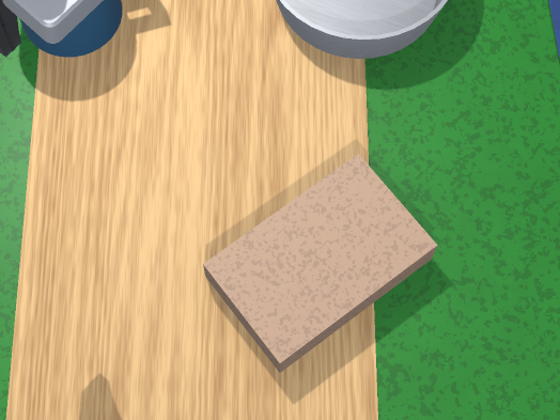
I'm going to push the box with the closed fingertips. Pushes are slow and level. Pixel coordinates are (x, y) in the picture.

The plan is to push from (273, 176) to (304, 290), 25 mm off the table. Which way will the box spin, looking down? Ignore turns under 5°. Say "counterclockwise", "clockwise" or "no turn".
counterclockwise
